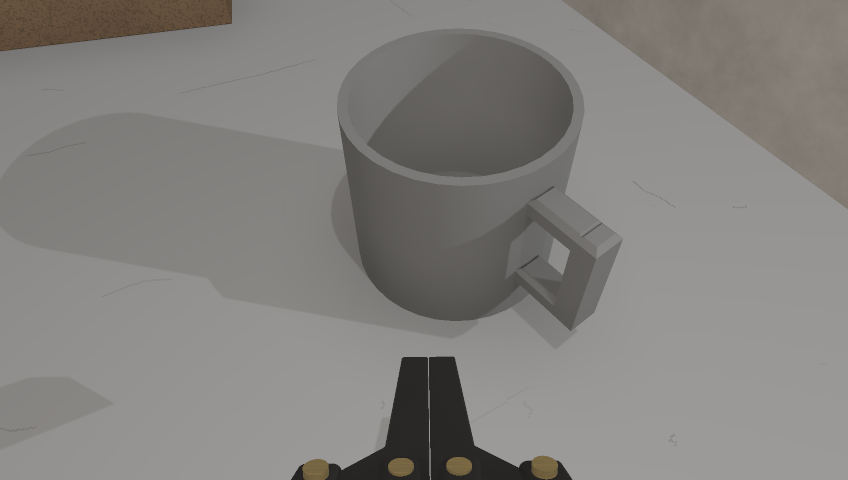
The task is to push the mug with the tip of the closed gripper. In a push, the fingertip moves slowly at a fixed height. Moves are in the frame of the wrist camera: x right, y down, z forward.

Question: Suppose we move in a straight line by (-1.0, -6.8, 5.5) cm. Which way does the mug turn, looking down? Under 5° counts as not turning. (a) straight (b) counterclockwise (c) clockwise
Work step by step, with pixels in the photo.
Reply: The push goes from (428, 375) to (399, 145).
In the photo, it goes mostly up.
The center of mass is at (465, 197). Projected to the push's height, it's at (469, 143).
The push's line passes left of the center of mass.
Pushing up, left of the center of mass, turns it clockwise.
Answer: c
